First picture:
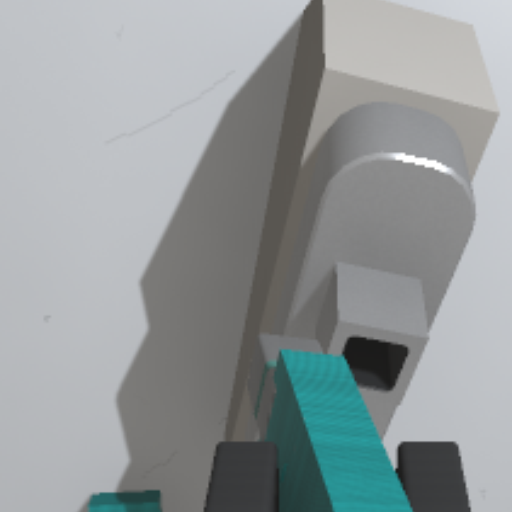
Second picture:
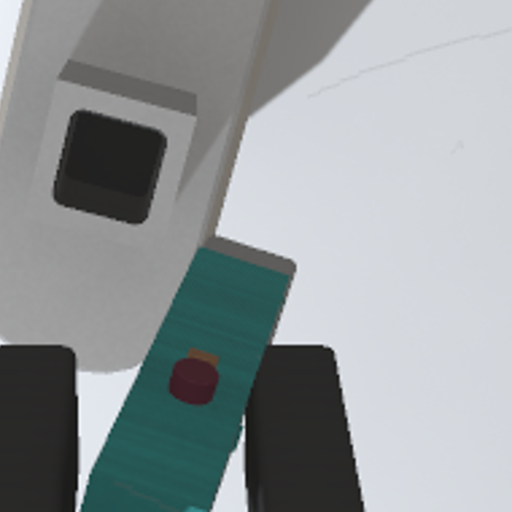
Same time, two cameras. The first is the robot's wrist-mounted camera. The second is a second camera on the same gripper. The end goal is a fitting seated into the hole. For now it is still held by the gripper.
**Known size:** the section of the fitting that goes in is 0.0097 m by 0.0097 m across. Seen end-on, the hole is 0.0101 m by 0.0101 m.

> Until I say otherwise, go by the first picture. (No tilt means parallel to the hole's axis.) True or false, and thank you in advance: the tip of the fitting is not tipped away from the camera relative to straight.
False
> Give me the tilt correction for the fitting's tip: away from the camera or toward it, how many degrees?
Toward the camera, 10°
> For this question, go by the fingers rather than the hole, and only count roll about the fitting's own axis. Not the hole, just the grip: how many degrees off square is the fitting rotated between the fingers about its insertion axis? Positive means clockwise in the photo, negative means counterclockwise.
14°
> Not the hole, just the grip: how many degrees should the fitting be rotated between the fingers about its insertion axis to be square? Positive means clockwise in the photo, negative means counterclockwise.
-14°
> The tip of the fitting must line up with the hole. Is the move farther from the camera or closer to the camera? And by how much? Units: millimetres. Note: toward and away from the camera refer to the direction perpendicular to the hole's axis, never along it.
10 mm farther
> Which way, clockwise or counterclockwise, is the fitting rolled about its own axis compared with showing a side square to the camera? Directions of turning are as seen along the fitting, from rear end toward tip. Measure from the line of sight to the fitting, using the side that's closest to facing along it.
clockwise
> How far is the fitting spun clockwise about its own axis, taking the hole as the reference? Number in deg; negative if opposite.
1
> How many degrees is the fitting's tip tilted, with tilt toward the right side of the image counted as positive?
-11°
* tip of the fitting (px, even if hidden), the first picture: (282, 363)
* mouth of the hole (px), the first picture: (370, 364)
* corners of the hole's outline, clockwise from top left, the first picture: (349, 336), (408, 347), (390, 391), (334, 381)
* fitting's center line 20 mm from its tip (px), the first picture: (306, 437)
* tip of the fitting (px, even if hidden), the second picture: (242, 286)
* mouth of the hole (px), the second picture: (109, 167)
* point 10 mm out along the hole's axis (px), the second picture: (104, 186)
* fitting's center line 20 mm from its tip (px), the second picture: (205, 376)
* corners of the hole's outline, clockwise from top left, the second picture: (75, 109), (166, 134), (142, 224), (53, 200)
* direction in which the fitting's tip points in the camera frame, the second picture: [0.21, -0.50, 0.84]
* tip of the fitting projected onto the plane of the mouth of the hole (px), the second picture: (239, 259)
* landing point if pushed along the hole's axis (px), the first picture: (283, 317)
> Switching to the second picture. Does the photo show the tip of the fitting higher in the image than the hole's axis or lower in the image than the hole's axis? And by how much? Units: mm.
10 mm lower
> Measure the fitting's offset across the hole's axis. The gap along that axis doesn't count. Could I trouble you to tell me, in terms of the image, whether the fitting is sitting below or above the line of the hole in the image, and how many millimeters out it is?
Below, 10 mm
